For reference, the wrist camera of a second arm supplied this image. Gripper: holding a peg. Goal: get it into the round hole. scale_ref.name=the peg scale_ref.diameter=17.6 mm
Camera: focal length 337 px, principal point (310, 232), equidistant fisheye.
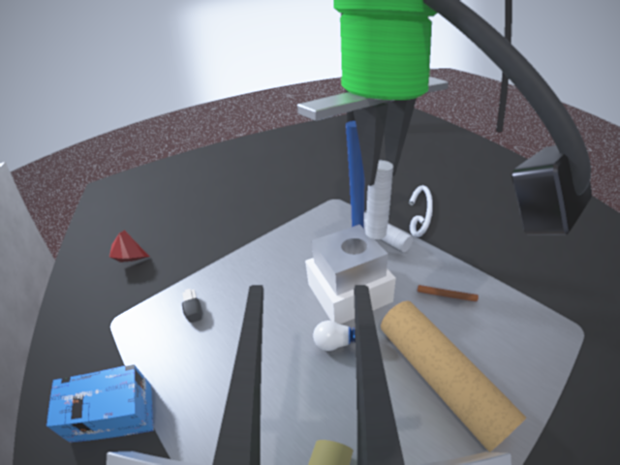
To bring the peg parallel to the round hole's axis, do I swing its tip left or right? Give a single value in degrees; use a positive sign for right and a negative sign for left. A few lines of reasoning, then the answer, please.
Tip at (376, 232)
50 mm back along its center line: (380, 179)
If it were straight, that would be at (377, 178)
The difference has a component of 2.8 px right
At about 1.34 px/mm, that's 2.8 / 1.34 = 2.1 mm
Its back end leans asin(2.1 / 50) = 2° that way, so its tip points left
Final answer: 2

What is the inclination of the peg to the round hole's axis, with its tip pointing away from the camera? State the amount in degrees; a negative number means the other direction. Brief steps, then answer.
Tip at (376, 232)
50 mm back along its center line: (380, 179)
If it were straight, that would be at (377, 178)
The difference has a component of 0.4 px closer to the camera
At about 0.62 px/mm, that's 0.4 / 0.62 = 0.6 mm
Its back end leans asin(0.6 / 50) = 1° that way, so its tip points farther from the camera
Final answer: 1

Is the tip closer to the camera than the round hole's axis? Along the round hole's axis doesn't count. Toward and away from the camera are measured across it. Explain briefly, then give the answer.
Tip at (376, 232), round hole at (354, 246)
Gap along the axis ≈ 0.5 mm
Pushed straight in, it lands at (376, 233)
Its miss has a component of 13.1 px farther from the camera
Scale that way ≈ 0.76 px/mm
Offset = 13.1 / 0.76 = 17.2 mm
Final answer: no

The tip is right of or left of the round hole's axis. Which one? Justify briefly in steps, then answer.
Tip at (376, 232), round hole at (354, 246)
Gap along the axis ≈ 0.5 mm
Pushed straight in, it lands at (376, 233)
Its miss has a component of 21.9 px right
Scale that way ≈ 1.23 px/mm
Offset = 21.9 / 1.23 = 17.8 mm
Final answer: right
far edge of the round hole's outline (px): (354, 238)
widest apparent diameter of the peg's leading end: 21 px
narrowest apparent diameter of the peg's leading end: 13 px
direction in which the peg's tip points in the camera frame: [0.05, 0.80, 0.60]
